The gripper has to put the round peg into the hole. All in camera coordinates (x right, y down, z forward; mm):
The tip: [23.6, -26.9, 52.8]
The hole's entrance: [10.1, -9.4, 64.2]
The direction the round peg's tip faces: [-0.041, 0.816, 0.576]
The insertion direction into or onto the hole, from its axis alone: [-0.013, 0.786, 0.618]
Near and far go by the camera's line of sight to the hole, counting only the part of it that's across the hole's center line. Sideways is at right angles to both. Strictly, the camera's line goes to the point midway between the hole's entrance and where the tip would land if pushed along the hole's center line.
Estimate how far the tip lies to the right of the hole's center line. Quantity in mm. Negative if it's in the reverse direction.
12.1

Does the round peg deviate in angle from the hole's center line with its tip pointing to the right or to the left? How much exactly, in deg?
1 degree left

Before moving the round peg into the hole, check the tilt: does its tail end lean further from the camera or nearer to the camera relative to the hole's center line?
Further

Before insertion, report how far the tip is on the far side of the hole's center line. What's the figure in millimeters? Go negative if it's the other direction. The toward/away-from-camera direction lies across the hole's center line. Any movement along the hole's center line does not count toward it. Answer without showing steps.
5.5
